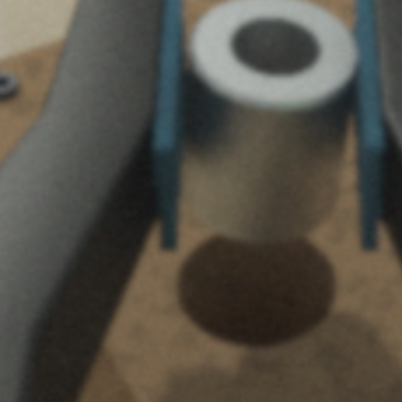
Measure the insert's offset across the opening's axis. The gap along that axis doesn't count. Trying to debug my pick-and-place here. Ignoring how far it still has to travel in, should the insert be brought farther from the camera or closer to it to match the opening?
Closer
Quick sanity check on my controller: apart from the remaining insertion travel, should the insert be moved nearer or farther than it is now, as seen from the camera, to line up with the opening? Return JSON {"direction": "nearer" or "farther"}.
{"direction": "nearer"}
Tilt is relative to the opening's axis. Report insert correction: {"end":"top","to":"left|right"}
{"end":"top","to":"left"}
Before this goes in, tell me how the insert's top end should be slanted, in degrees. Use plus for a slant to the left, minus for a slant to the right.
+5°
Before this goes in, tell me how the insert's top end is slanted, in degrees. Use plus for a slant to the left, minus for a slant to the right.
-5°
